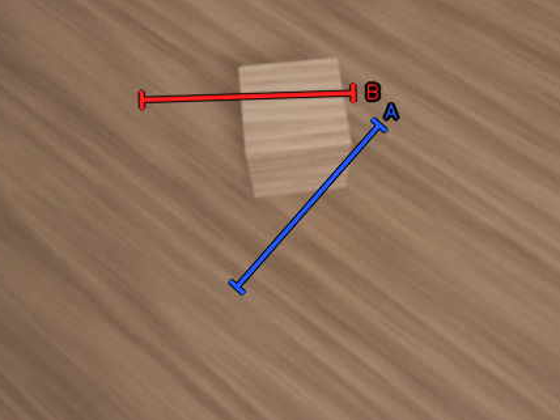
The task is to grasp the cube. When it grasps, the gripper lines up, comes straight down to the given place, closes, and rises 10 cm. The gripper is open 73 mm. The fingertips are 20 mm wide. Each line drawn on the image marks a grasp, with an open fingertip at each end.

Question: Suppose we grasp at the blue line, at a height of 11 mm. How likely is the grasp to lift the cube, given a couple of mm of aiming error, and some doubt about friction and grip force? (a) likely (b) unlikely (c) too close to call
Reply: b
